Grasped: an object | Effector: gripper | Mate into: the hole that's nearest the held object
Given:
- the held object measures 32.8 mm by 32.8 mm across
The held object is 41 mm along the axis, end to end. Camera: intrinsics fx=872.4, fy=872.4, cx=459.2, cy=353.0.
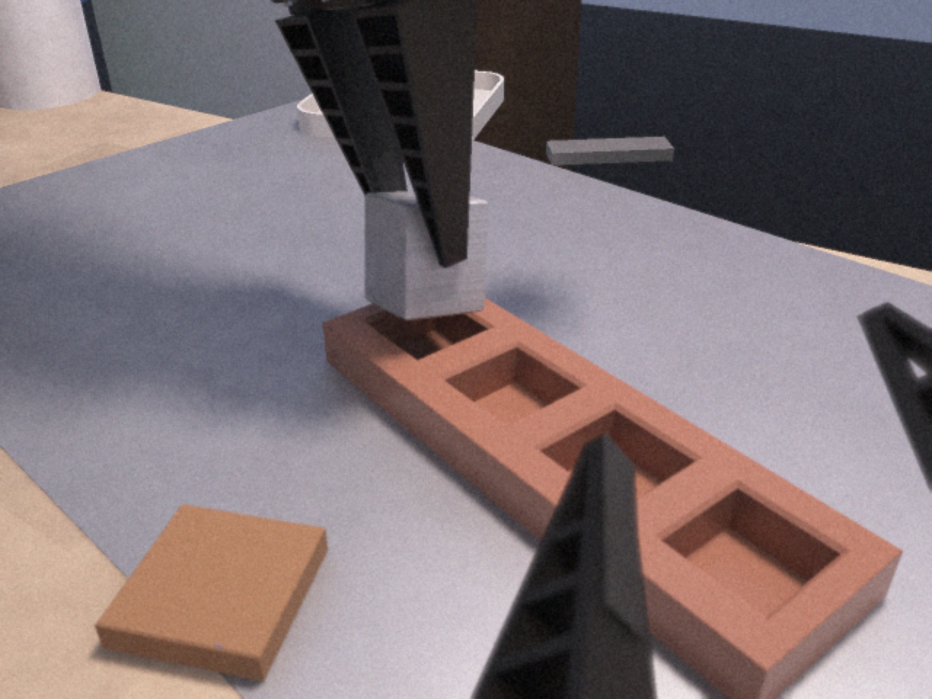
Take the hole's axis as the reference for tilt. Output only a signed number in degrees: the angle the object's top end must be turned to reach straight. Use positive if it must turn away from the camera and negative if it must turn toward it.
-16
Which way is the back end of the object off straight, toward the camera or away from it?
Away from the camera, by 16°.
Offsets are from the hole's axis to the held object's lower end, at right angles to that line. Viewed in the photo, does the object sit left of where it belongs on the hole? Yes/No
Yes
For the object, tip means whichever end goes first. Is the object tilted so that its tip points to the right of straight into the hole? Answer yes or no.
no
